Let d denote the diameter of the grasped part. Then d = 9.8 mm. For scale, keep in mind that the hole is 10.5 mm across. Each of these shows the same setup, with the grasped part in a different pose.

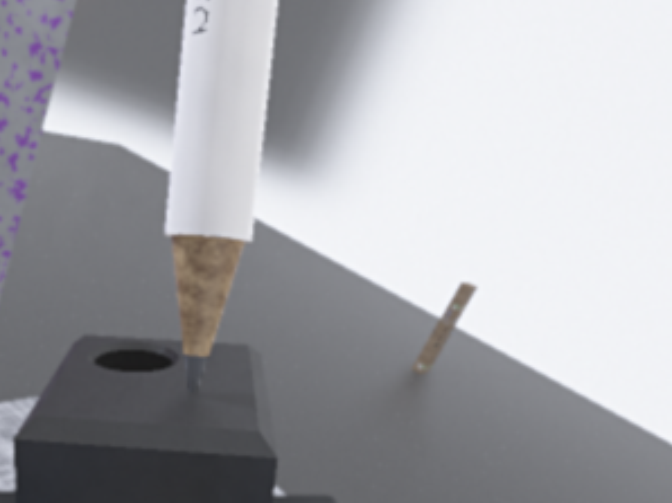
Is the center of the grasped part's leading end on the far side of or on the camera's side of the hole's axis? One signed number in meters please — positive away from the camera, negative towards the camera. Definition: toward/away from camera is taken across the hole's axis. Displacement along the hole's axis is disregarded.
-0.012
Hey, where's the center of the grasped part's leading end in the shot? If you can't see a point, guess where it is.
[192, 392]
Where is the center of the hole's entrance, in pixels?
[133, 356]
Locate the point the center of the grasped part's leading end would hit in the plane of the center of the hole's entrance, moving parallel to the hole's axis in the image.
[192, 394]
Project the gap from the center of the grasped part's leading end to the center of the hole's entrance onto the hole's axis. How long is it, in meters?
0.000 m

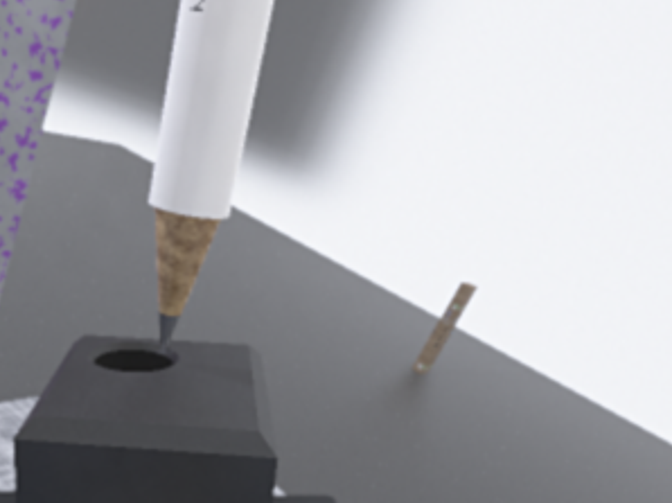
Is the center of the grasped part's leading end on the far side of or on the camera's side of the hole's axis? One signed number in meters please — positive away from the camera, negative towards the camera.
-0.001
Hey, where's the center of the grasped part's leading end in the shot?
[164, 343]
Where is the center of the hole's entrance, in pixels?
[133, 356]
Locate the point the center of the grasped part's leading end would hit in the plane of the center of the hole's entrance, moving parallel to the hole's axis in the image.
[163, 360]
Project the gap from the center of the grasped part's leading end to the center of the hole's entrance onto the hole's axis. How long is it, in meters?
0.002 m

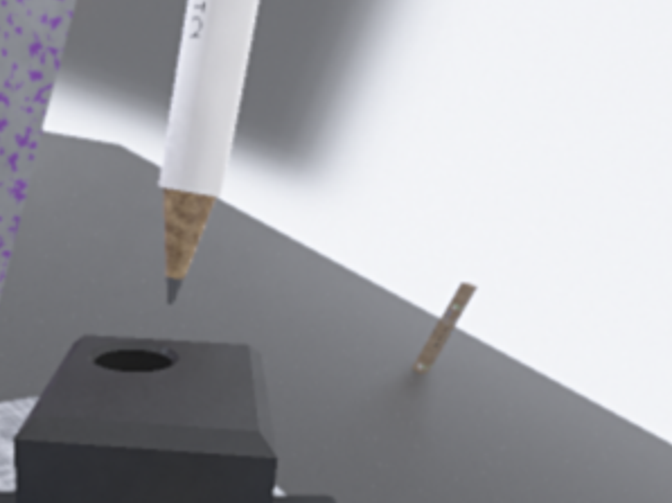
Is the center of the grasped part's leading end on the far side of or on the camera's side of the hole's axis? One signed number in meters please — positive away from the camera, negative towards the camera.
0.020
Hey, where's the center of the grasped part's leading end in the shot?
[170, 304]
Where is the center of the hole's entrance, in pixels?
[133, 356]
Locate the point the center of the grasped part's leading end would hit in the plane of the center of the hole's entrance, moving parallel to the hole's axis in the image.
[169, 315]
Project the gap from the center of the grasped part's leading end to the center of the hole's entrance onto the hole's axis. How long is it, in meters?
0.002 m

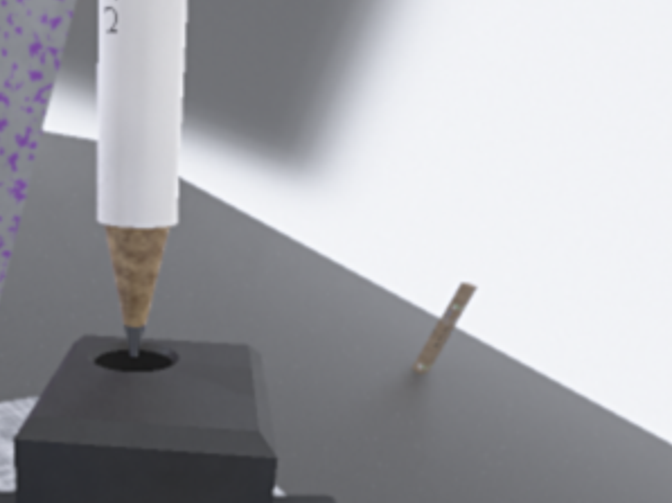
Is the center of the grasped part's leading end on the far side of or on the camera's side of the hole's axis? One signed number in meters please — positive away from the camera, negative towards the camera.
0.000
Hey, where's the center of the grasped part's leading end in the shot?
[133, 355]
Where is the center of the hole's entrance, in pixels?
[133, 356]
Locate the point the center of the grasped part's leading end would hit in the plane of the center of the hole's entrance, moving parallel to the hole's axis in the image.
[133, 356]
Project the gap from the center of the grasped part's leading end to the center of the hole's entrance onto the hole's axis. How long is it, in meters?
0.000 m

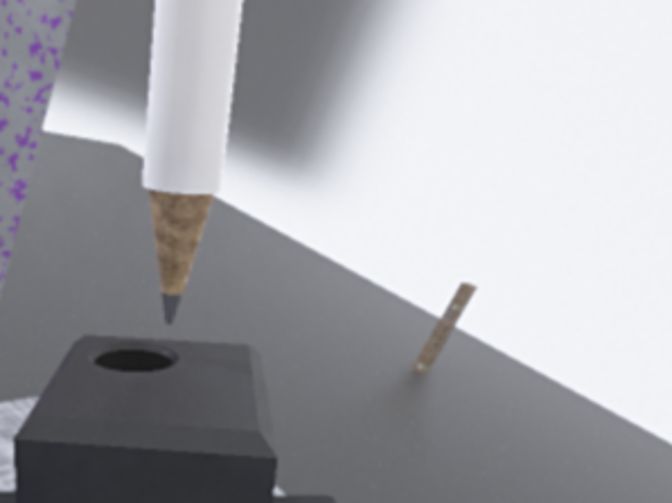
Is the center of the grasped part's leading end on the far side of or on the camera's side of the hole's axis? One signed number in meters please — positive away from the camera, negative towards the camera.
0.002
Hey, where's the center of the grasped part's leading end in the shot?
[169, 323]
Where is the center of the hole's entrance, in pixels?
[133, 356]
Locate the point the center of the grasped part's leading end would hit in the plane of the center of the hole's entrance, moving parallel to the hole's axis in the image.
[167, 352]
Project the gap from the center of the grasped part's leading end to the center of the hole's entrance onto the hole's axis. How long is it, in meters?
0.004 m

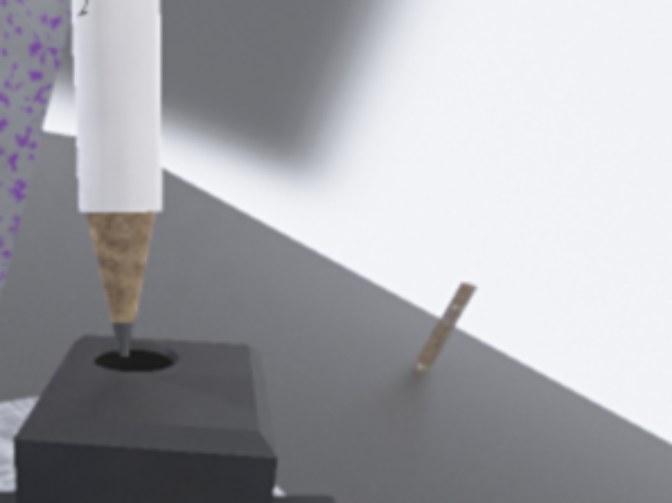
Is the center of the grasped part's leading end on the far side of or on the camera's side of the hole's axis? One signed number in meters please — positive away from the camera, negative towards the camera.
-0.005
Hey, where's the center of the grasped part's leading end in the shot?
[123, 355]
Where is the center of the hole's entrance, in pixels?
[133, 356]
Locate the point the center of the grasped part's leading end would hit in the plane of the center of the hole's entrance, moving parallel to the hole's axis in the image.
[123, 369]
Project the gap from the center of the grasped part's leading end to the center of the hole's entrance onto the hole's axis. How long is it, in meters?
0.002 m

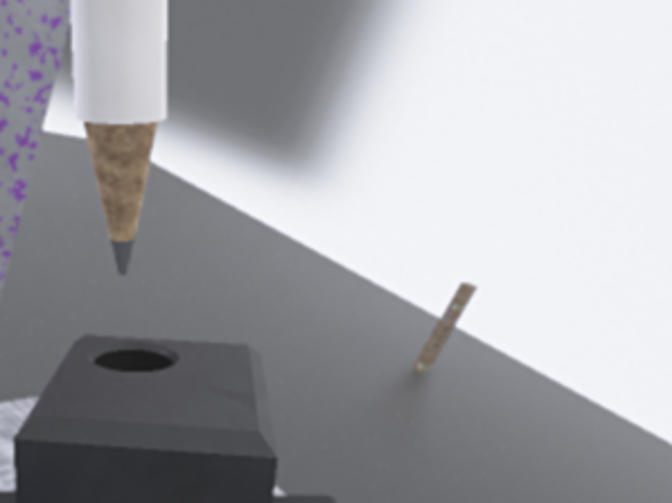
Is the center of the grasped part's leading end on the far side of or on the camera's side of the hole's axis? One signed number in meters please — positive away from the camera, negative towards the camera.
-0.005
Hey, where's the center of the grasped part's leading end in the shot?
[122, 273]
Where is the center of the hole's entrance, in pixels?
[133, 356]
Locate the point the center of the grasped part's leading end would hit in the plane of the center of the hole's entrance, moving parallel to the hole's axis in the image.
[121, 369]
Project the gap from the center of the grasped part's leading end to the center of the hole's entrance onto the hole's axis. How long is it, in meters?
0.012 m
